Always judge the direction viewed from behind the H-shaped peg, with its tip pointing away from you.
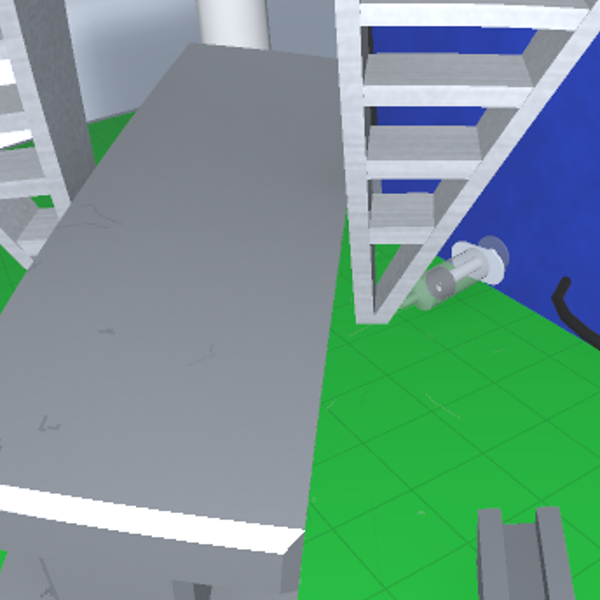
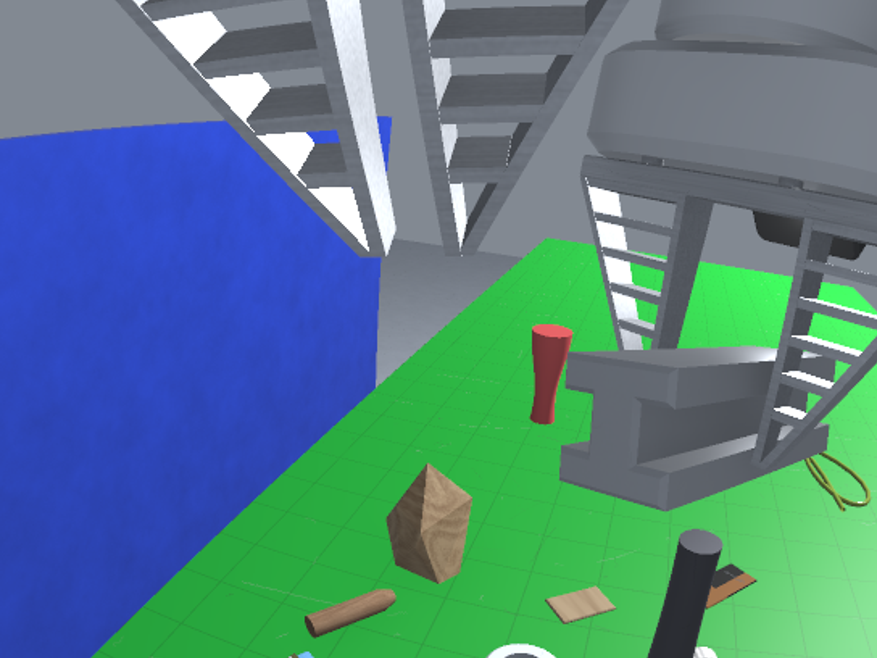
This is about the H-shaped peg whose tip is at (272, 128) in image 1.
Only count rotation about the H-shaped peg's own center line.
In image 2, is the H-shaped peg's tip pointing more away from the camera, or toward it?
Toward
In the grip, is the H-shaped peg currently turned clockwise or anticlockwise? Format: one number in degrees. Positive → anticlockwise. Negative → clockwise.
-10
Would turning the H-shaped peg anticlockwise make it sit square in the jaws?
Yes
